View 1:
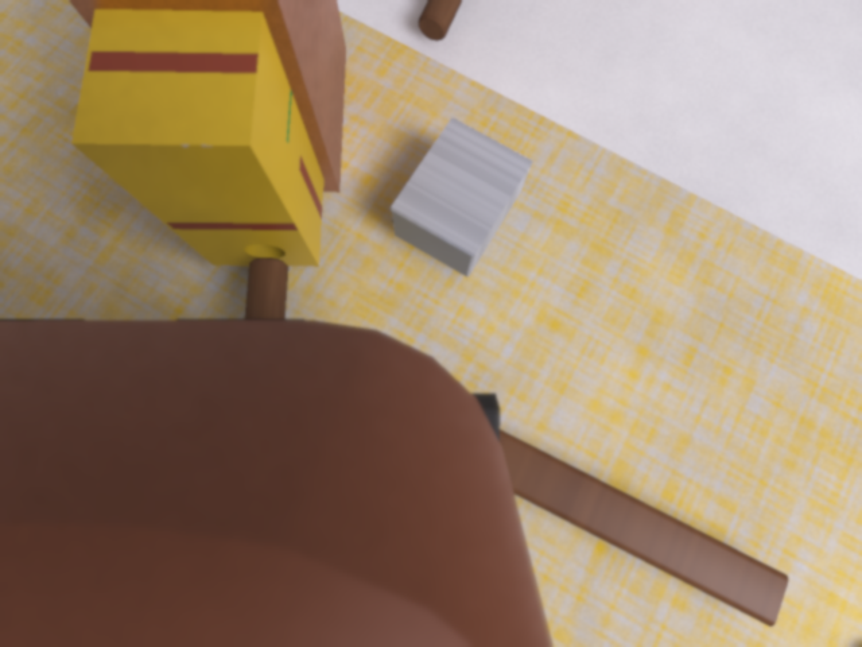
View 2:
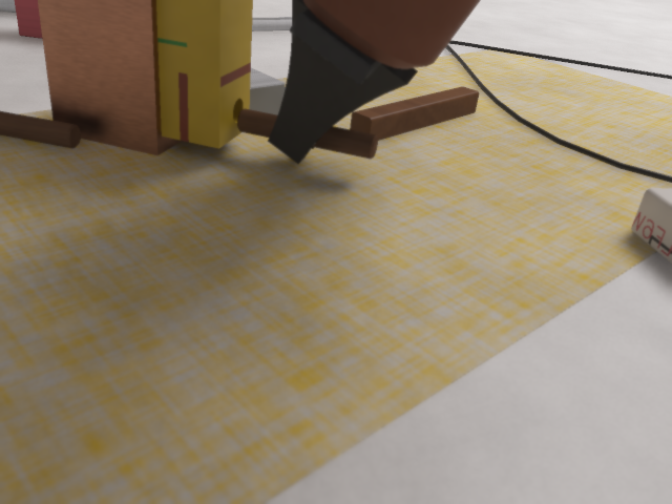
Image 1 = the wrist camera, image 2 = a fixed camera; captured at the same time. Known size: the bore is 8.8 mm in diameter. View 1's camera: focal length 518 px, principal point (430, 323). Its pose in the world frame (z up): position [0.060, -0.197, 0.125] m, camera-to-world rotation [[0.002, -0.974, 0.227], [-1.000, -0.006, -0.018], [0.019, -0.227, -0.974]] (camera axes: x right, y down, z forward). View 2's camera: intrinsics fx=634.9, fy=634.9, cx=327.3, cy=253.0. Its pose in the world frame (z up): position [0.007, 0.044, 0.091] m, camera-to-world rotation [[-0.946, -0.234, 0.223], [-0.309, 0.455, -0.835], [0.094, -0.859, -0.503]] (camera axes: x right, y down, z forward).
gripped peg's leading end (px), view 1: (269, 262)
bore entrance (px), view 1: (265, 251)
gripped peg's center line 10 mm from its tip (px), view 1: (266, 305)
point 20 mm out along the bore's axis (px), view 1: (258, 340)
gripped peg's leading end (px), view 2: (241, 120)
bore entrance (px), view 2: (238, 110)
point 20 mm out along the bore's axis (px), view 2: (289, 120)
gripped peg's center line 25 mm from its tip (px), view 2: (305, 133)
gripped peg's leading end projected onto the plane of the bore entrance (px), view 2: (238, 119)
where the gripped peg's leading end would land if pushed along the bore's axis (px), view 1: (269, 257)
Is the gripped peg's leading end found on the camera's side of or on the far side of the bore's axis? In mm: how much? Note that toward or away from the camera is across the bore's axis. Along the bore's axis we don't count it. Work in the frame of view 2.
1.2 mm to the far side
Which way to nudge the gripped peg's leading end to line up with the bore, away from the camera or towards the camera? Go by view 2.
towards
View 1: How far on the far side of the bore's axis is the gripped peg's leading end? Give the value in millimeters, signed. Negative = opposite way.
3.2
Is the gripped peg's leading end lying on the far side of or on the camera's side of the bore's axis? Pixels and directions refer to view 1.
far side
